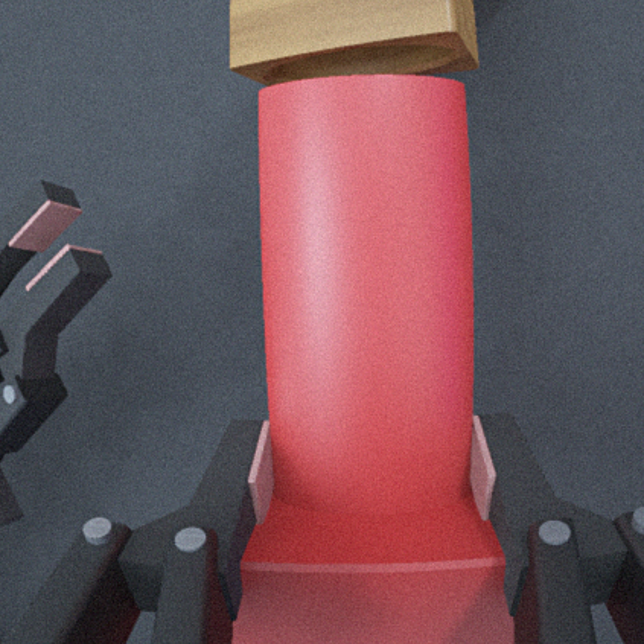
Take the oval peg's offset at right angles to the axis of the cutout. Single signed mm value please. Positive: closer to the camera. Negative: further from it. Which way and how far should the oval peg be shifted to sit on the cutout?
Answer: -5.3
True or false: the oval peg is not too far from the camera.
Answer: True
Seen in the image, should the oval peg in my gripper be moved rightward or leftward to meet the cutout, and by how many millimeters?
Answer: Leftward, 0.7 mm
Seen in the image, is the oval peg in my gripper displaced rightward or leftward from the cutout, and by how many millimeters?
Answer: Rightward, 0.7 mm
